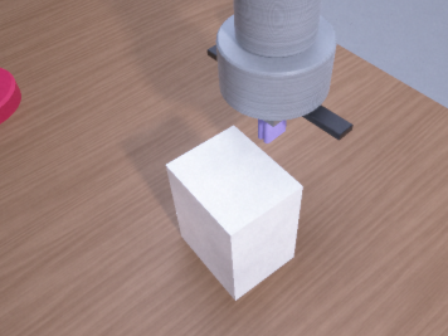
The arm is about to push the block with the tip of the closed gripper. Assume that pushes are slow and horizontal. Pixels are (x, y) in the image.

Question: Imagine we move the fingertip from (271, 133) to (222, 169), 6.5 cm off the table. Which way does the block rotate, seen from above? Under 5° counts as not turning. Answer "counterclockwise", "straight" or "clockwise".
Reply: counterclockwise
